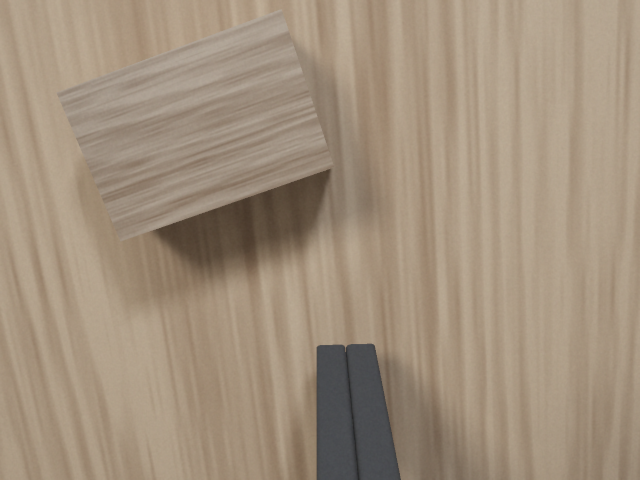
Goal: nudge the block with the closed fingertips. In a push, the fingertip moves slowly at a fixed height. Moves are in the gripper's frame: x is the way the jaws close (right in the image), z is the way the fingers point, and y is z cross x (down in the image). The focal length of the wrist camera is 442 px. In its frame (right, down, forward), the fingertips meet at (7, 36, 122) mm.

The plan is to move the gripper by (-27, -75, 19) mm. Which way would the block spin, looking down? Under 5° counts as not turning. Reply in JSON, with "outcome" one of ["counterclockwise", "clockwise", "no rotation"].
{"outcome": "counterclockwise"}

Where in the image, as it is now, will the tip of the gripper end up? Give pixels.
(227, 83)

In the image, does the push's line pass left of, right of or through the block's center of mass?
Right of it
